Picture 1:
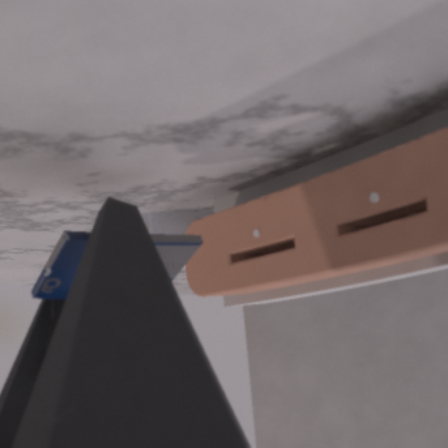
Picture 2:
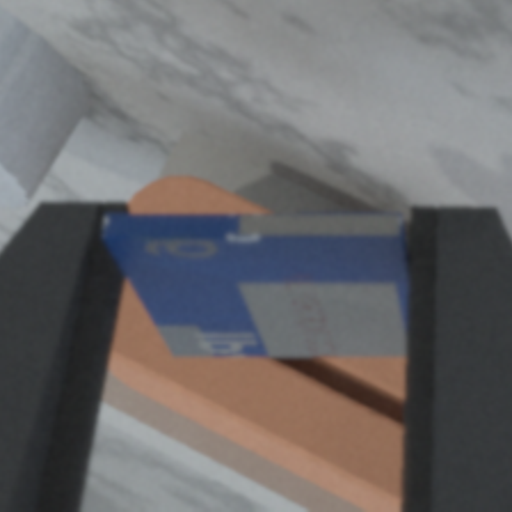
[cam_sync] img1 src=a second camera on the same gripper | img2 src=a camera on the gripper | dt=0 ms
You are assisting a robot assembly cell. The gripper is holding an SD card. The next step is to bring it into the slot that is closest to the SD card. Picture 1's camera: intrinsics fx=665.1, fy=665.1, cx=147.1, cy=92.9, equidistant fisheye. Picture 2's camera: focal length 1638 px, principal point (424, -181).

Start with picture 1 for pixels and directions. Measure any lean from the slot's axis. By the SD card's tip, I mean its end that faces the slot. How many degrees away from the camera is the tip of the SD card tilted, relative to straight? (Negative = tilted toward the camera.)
-4°

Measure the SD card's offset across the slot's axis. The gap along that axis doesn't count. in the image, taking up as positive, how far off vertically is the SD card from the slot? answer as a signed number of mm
-3.5 mm

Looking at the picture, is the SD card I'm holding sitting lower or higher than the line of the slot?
lower

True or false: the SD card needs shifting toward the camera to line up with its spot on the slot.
True

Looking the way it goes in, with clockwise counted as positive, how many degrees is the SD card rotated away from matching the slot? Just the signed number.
-25

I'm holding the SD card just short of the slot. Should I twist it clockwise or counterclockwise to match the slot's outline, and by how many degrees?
Clockwise, 25 degrees.
